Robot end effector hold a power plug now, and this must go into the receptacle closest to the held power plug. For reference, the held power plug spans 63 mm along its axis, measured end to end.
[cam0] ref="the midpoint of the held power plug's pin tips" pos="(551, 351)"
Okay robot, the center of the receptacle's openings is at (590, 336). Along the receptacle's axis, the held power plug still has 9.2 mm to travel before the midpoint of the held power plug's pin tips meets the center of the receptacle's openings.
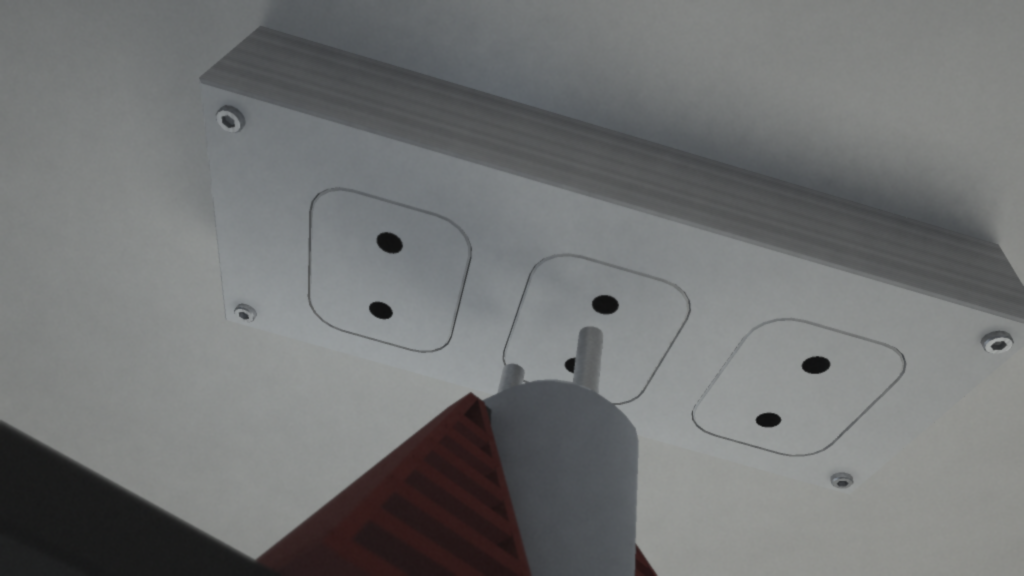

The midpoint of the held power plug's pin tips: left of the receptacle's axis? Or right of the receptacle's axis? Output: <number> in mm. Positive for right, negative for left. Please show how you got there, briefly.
Tip at (551, 351), receptacle at (590, 336)
Gap along the axis ≈ 9.2 mm
Pushed straight in, it lands at (556, 317)
Its miss has a component of 35.7 px left
Scale that way ≈ 5.03 px/mm
Offset = 35.7 / 5.03 = 7.1 mm
Final answer: -7.1

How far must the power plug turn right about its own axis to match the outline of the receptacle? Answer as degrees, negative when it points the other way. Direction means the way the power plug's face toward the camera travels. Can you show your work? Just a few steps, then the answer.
Across its tip, its midline runs from (544, 345) to (558, 358)
Matched to the receptacle, that would run from (540, 348) to (561, 354)
So it's rolled about 35° right
Final answer: -35

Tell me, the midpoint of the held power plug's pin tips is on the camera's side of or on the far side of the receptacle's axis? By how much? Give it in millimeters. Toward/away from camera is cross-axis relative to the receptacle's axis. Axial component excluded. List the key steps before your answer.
Tip at (551, 351), receptacle at (590, 336)
Gap along the axis ≈ 9.2 mm
Pushed straight in, it lands at (556, 317)
Its miss has a component of 14.0 px towards the camera
Scale that way ≈ 3.51 px/mm
Offset = 14.0 / 3.51 = 4.0 mm
Final answer: 4.0 mm to the camera's side
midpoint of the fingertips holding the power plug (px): (533, 458)
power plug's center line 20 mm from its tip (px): (536, 440)
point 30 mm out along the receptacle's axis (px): (576, 464)
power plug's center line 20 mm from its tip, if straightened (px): (536, 440)
